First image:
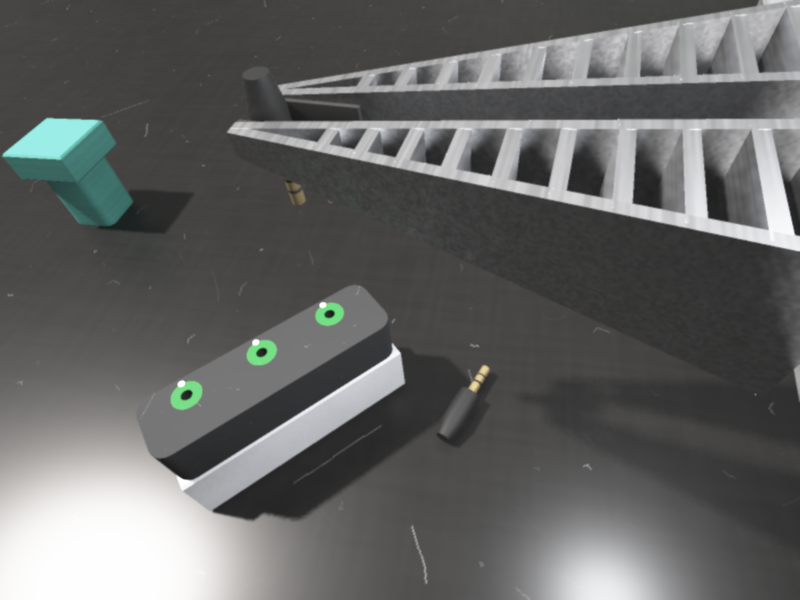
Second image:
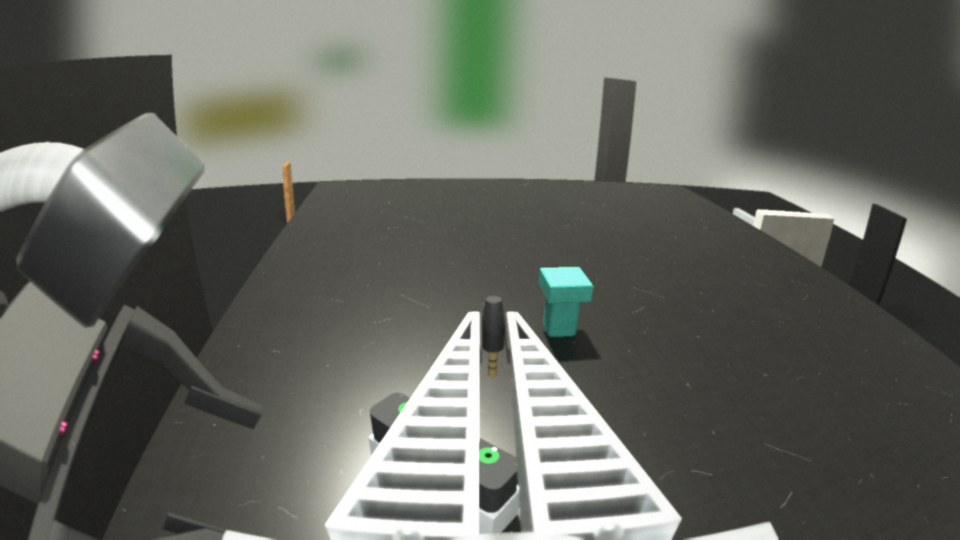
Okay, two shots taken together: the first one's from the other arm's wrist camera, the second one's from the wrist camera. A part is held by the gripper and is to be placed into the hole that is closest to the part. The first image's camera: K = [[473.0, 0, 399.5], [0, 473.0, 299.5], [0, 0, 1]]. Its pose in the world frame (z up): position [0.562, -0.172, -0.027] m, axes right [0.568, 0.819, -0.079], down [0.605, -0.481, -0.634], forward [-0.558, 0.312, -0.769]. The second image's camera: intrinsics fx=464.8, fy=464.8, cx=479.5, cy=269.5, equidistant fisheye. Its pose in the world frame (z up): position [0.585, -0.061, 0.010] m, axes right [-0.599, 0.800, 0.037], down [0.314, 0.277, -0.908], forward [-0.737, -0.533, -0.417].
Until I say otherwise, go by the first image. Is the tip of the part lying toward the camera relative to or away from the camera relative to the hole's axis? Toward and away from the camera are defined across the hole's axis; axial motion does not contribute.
toward

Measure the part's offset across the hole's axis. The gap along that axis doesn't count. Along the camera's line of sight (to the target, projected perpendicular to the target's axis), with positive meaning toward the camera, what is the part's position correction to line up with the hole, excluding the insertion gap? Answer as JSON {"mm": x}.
{"mm": -2}

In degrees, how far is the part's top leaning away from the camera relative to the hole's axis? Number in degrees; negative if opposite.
-2

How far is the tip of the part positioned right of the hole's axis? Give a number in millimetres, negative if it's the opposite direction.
1

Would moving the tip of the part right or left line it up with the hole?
left
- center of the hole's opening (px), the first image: (329, 314)
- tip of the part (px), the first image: (299, 202)
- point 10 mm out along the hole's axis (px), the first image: (323, 295)
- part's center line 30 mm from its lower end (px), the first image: (262, 94)
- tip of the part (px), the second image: (492, 375)
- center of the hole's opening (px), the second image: (488, 455)
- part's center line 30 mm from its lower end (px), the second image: (493, 310)
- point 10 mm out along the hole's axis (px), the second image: (489, 440)
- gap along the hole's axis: 50 mm
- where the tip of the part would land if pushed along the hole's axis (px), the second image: (486, 458)
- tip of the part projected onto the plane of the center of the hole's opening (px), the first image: (334, 317)
